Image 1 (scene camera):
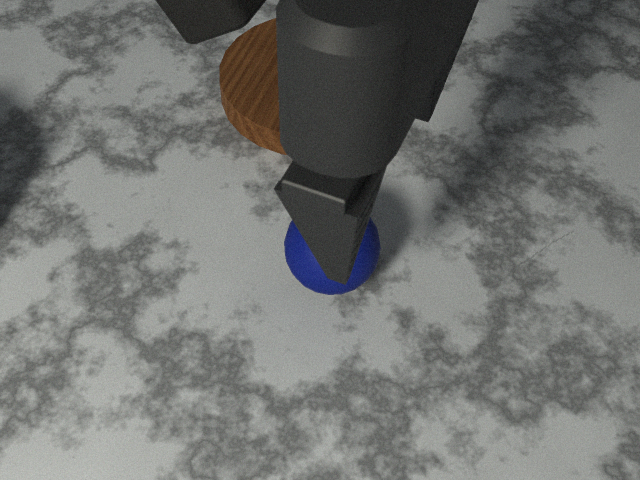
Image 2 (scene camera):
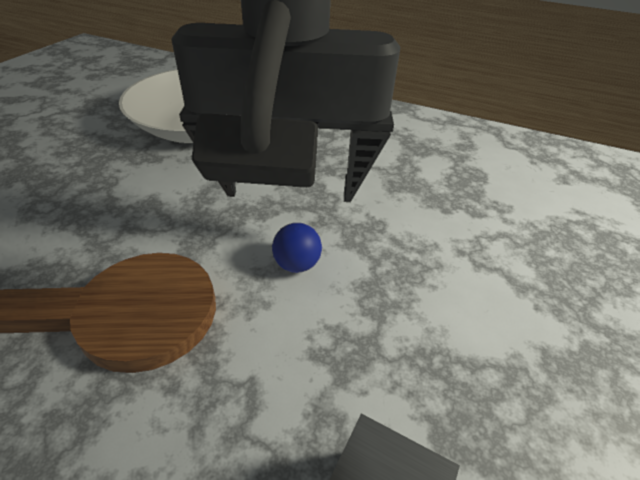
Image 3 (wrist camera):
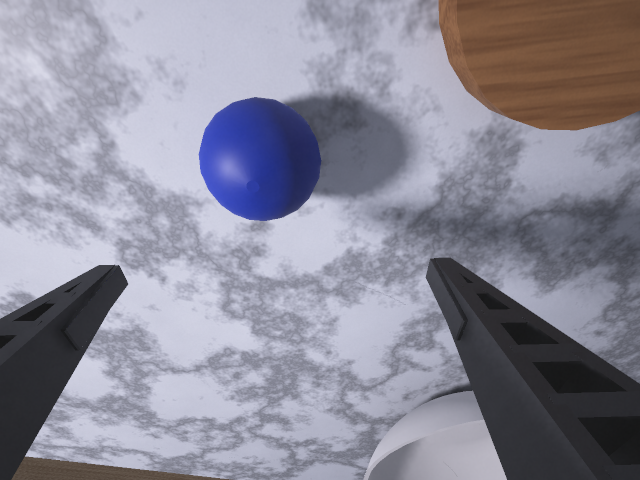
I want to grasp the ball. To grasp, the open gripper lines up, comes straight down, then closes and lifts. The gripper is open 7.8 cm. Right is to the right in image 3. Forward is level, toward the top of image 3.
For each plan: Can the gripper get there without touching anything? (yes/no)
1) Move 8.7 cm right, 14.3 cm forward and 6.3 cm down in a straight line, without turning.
no
